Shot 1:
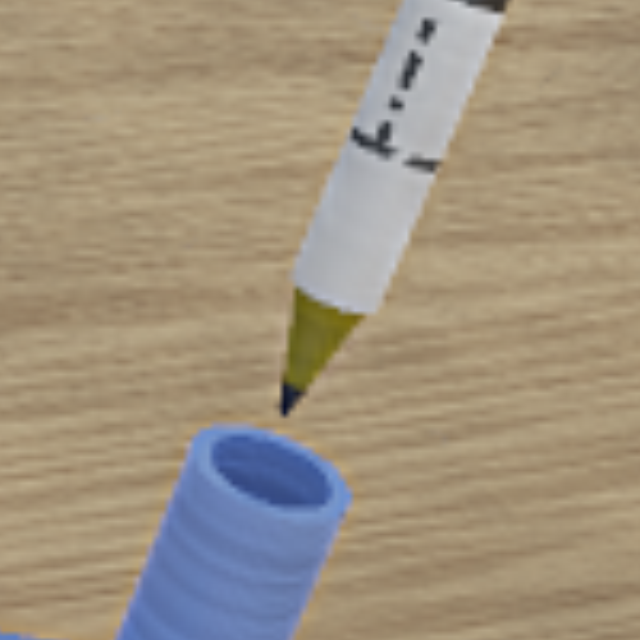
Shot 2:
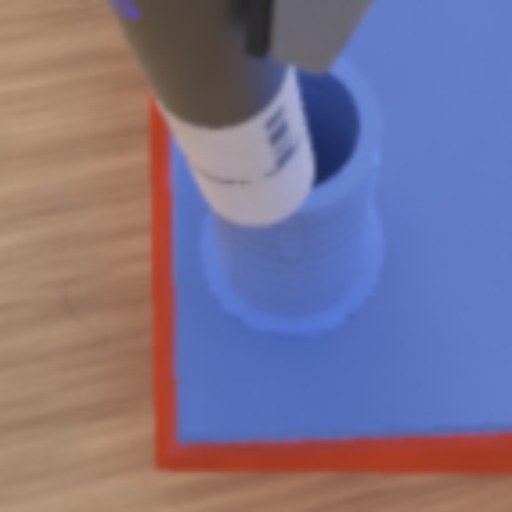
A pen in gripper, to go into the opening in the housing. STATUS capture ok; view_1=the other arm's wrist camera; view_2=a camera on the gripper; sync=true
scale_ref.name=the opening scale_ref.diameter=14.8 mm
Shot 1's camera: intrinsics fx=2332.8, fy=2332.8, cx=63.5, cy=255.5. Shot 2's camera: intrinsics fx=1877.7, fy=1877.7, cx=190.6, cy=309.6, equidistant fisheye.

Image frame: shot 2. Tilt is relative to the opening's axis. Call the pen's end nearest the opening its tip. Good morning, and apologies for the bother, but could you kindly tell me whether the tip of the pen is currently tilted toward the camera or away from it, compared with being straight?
Away

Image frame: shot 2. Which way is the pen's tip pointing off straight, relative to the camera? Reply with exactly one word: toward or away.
away

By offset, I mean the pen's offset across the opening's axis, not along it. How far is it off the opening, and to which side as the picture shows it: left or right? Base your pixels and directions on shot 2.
3 mm to the left

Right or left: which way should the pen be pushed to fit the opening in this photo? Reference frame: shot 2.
It should be pushed to the right.

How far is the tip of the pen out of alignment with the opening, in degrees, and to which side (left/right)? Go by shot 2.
3 degrees, right

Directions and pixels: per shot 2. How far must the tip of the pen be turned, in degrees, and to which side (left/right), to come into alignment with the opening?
3 degrees, left

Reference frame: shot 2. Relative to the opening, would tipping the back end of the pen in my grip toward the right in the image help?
Yes

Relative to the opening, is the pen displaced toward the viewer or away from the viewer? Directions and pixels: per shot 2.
Toward the viewer

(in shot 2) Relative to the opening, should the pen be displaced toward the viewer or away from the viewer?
Away from the viewer
